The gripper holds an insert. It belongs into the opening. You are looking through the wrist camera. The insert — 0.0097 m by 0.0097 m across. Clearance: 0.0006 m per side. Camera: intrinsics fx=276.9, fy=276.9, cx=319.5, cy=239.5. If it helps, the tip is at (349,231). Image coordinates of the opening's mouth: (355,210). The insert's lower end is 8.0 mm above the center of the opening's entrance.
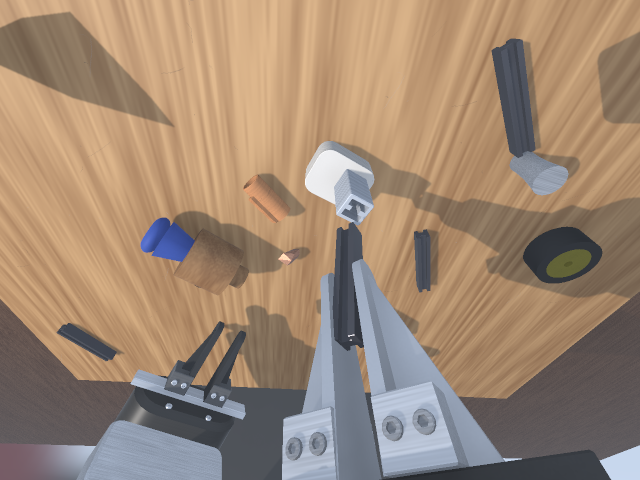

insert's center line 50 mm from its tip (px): (349,313)
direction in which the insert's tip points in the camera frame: [0.08, -0.68, 0.73]
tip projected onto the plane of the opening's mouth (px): (348,222)

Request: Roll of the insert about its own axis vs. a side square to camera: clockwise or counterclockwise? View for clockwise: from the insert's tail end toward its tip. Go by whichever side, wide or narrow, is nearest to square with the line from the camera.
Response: counterclockwise

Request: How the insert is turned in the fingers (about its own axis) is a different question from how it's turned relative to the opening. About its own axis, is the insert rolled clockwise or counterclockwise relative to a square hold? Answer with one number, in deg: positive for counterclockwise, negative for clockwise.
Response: 0.0

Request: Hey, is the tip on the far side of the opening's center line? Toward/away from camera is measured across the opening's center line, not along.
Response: yes

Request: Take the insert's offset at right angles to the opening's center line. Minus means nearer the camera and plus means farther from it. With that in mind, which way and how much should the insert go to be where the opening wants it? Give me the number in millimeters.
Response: -6.8 mm

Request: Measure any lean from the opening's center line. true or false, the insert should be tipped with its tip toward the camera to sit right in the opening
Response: false

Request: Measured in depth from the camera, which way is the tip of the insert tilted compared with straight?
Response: Toward the camera

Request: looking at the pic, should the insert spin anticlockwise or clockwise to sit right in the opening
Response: anticlockwise

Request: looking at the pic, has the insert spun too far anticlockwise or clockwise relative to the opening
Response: clockwise
